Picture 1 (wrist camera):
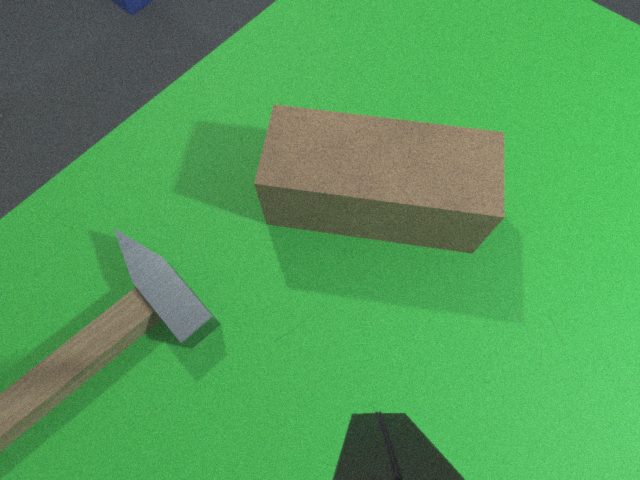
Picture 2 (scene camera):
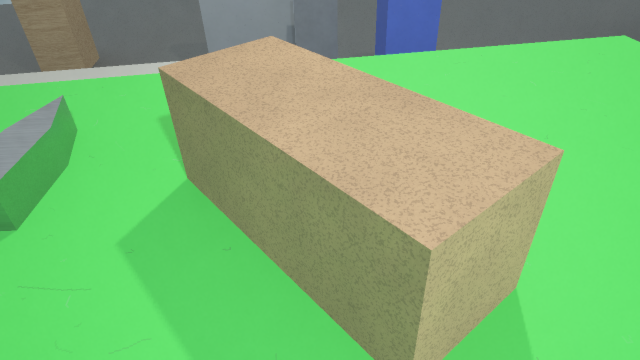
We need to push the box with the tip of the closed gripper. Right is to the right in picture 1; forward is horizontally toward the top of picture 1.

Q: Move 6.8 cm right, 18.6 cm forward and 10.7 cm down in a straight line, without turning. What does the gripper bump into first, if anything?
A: The box
